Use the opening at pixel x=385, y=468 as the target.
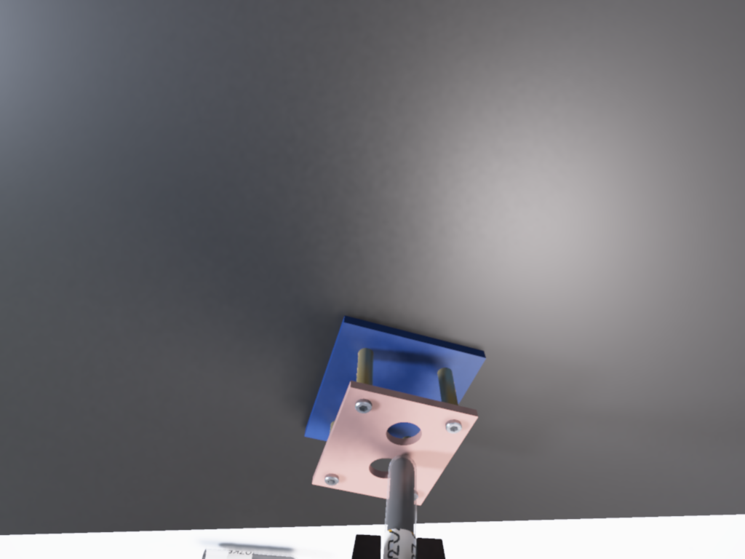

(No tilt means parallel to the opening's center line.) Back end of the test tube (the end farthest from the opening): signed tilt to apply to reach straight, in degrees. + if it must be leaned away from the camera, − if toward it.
-3°

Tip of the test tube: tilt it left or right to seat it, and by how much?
Left by 4°

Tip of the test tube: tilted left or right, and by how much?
Right by 4°

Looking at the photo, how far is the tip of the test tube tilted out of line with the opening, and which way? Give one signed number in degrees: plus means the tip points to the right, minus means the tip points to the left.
4°

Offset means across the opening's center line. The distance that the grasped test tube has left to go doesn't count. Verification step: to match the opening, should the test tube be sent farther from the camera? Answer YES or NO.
YES

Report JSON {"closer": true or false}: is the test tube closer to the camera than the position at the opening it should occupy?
{"closer": true}

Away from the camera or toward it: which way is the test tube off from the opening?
toward

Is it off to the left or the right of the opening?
right

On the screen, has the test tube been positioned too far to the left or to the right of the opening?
It has been positioned too far to the right.

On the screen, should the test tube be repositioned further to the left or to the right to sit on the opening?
It should be repositioned further to the left.
